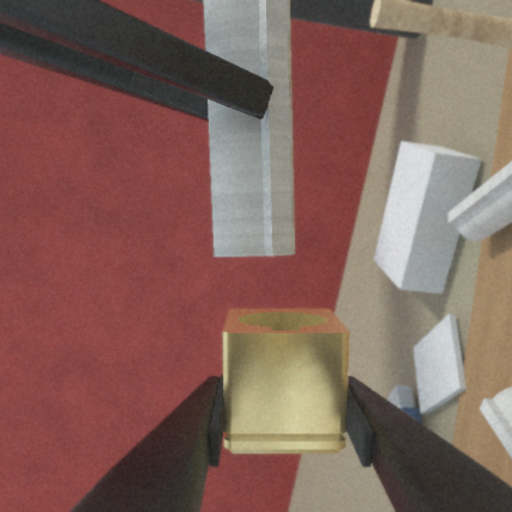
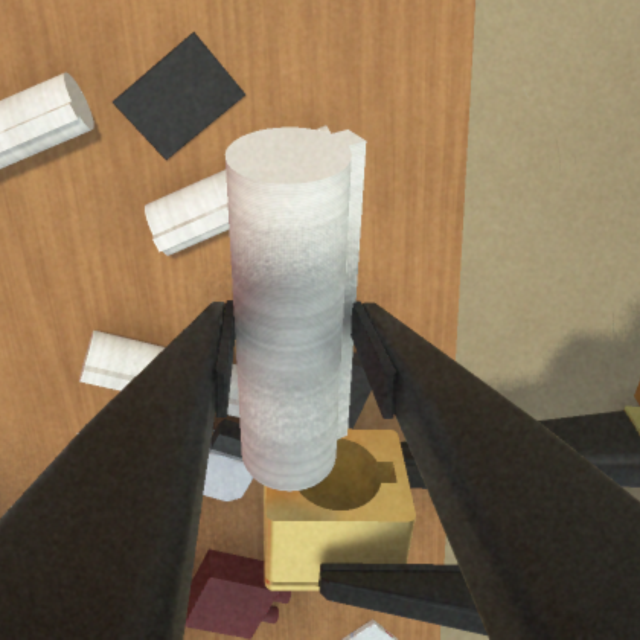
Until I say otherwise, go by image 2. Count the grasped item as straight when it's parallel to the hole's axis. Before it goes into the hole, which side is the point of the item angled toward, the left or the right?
It's angled toward the right.
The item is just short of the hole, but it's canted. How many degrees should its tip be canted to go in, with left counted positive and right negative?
+2°
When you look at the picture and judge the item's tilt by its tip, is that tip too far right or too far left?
The tip is too far right.
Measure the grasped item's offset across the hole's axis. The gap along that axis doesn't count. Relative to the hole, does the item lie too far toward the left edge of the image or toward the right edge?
It lies too far toward the left edge.
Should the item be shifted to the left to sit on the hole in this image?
No
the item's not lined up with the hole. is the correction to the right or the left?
to the right
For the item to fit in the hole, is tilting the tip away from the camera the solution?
No
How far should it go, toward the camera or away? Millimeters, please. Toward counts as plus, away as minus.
-9 mm
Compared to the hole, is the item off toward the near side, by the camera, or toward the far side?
Toward the near side, 9 mm.
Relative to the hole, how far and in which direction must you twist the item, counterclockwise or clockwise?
Twist it 29° clockwise.
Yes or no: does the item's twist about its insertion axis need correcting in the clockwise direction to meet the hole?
Yes
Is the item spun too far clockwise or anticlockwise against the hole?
anticlockwise
